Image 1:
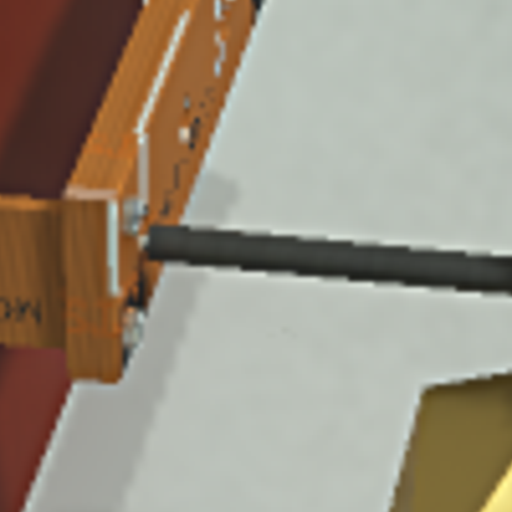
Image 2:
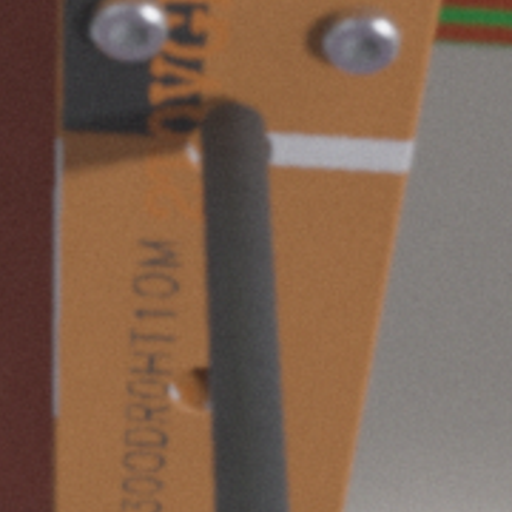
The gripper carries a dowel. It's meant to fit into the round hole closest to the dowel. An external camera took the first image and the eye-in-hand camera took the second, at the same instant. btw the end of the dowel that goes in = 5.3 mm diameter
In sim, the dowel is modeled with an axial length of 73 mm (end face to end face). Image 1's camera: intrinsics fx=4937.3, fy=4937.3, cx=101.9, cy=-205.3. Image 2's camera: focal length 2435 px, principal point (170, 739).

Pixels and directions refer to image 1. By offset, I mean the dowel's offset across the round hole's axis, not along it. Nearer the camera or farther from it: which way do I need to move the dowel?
Farther from it.
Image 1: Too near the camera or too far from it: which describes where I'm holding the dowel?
Too near the camera.
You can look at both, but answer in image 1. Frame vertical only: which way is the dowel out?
Toward the bottom
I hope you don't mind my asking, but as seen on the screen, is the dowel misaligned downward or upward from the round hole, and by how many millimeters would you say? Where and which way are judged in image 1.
Downward, 2 mm
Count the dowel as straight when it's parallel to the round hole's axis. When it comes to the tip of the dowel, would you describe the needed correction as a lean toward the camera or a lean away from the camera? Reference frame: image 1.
Toward
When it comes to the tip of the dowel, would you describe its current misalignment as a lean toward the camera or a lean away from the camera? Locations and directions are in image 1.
Away
